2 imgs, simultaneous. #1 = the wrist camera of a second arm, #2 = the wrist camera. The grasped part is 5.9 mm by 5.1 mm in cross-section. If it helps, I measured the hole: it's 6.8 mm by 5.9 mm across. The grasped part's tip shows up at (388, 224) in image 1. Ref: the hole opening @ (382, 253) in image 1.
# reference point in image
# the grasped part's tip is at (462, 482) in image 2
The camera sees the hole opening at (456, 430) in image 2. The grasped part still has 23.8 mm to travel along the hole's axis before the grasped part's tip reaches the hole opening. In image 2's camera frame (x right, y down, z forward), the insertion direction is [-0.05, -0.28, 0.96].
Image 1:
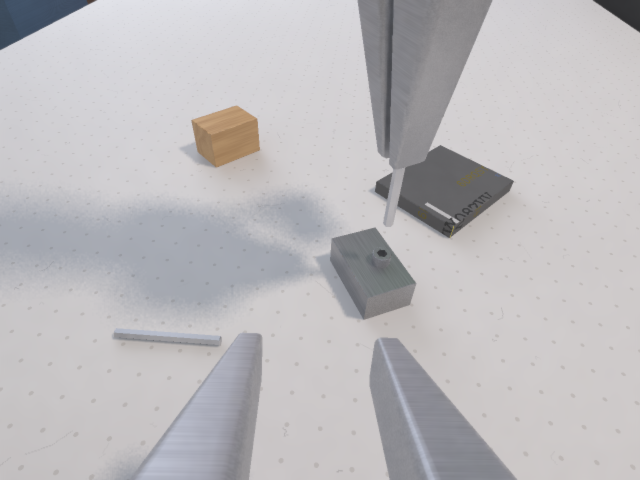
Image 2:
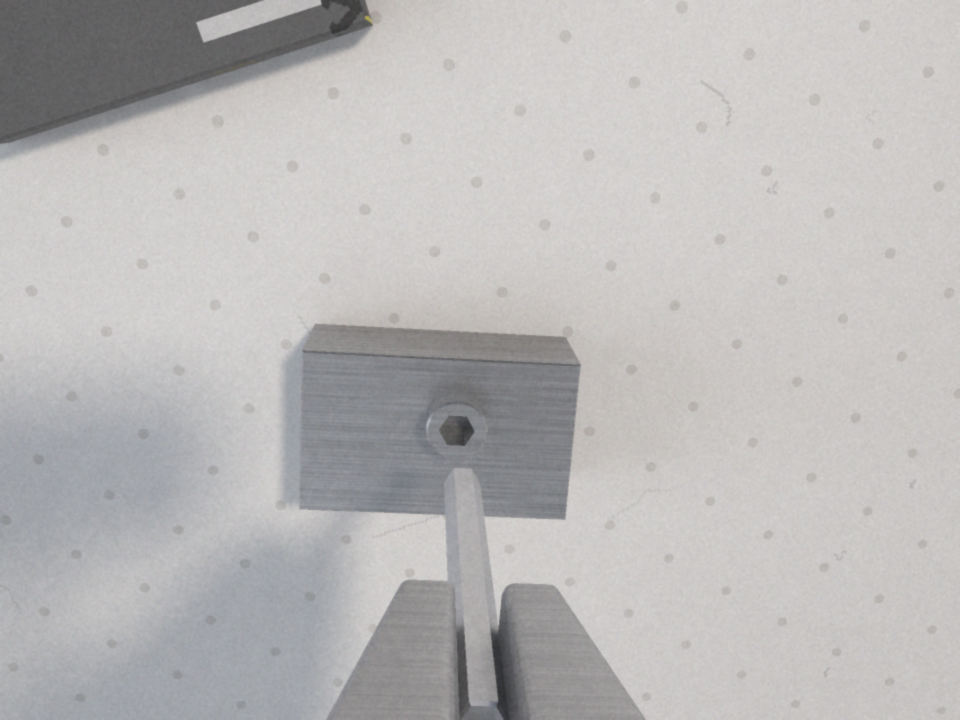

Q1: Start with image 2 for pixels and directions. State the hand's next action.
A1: It's lined up and straight, so guide it straight in.
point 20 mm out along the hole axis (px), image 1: (386, 229)
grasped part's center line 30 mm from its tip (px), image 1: (396, 181)
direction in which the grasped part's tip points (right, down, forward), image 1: [-0.03, 0.72, 0.69]
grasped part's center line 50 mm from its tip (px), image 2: (476, 661)
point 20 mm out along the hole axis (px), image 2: (460, 472)
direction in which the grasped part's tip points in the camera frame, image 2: [-0.05, -0.28, 0.96]
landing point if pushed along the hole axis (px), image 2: (457, 431)
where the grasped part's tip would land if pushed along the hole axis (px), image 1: (382, 253)
